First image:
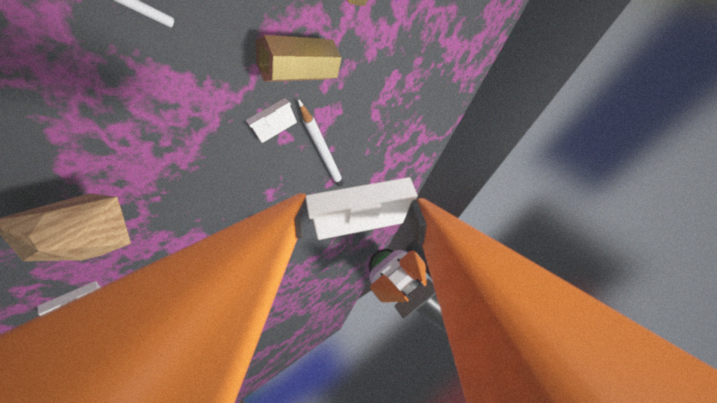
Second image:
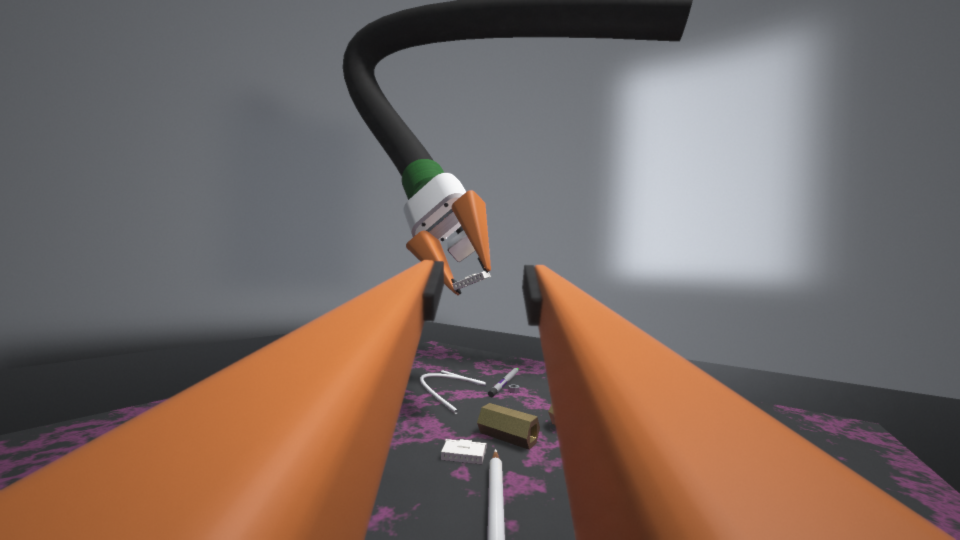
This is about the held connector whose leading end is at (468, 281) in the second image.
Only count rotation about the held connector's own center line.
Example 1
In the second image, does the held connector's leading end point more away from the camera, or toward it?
Toward

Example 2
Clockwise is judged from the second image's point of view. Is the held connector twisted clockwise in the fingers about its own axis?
Yes
